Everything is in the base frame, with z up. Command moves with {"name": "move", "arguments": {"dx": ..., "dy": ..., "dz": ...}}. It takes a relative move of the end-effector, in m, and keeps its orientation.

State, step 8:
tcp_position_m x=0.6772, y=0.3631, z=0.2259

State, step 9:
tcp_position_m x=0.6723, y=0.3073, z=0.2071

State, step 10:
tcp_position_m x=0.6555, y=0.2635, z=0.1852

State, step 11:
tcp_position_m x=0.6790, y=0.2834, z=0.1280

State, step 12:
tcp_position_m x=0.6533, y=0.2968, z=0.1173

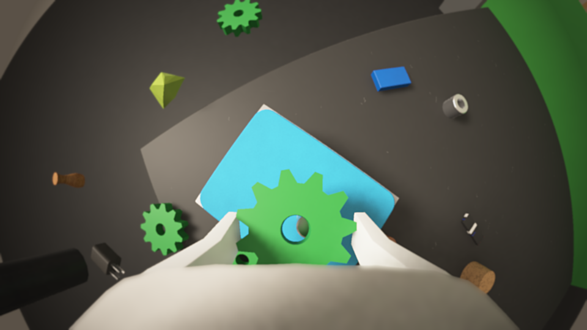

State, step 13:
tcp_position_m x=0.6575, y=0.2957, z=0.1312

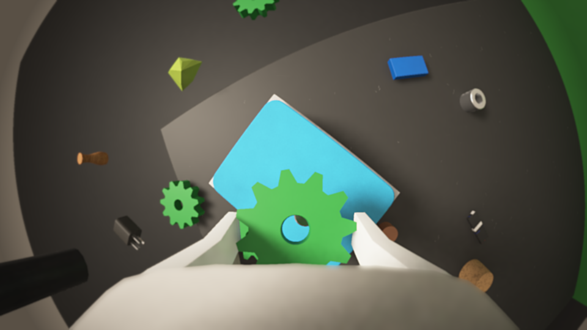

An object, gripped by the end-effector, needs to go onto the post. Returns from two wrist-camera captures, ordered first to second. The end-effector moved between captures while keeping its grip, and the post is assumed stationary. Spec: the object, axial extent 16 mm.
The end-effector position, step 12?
x=0.6533, y=0.2968, z=0.1173

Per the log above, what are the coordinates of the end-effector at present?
x=0.6575, y=0.2957, z=0.1312
